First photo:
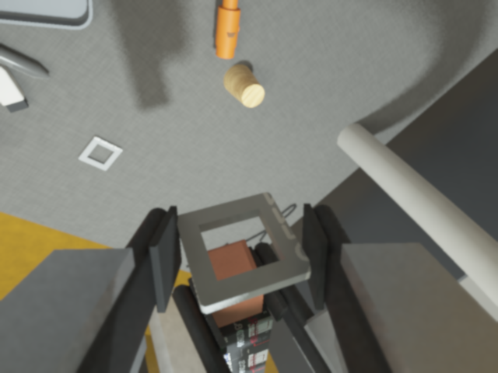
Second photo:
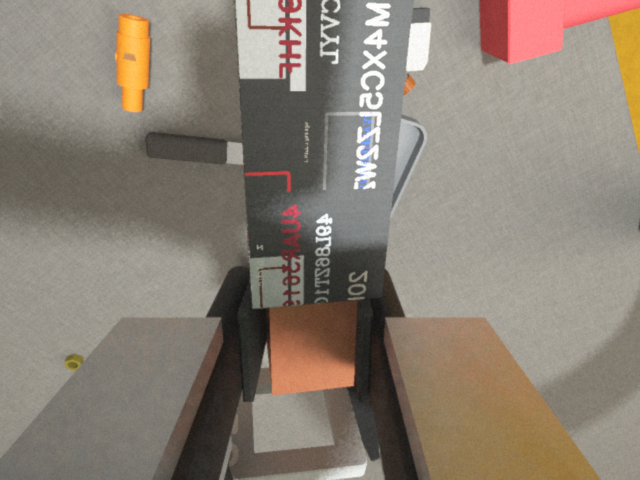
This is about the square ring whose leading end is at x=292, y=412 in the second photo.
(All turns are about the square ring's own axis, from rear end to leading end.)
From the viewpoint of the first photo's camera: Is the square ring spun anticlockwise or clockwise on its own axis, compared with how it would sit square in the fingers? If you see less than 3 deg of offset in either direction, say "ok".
anticlockwise
